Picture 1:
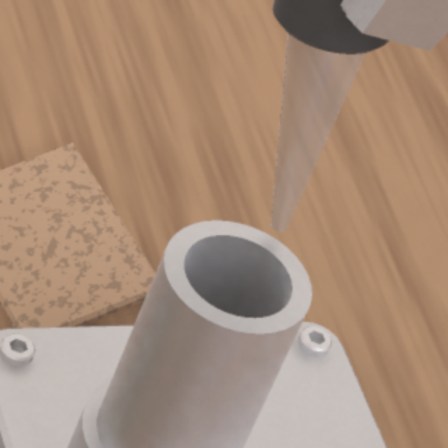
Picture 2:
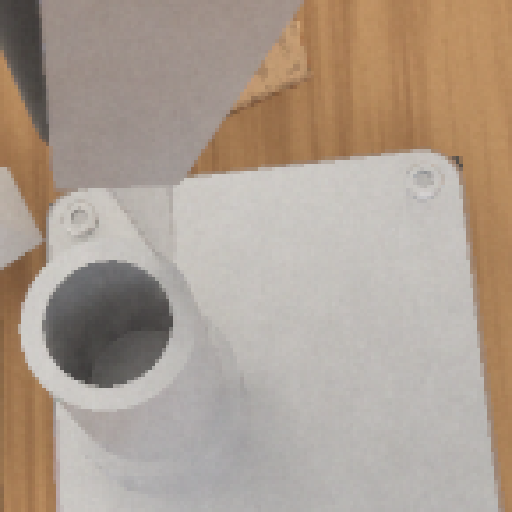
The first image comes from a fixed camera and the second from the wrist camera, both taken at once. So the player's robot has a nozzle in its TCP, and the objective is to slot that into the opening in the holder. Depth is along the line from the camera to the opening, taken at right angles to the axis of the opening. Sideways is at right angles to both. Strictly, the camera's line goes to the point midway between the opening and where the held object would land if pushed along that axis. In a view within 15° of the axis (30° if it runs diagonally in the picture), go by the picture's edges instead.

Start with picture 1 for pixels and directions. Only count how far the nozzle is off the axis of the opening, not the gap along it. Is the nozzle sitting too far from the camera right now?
Yes

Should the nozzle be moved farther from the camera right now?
No

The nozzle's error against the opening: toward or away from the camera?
Away

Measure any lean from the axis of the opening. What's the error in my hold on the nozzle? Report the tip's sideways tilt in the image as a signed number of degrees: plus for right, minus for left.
8.1°

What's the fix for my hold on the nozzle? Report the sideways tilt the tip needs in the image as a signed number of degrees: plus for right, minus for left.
-8.1°

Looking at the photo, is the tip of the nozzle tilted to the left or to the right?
To the right.

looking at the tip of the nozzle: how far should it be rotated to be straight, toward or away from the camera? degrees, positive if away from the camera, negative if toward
+8.8°

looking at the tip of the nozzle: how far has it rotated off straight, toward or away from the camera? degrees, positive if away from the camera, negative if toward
-8.8°

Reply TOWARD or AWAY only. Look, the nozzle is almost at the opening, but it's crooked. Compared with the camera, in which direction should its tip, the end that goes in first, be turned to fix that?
AWAY

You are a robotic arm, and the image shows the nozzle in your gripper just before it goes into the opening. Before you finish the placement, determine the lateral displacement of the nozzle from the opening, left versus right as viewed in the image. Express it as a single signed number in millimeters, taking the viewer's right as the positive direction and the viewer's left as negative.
+2 mm
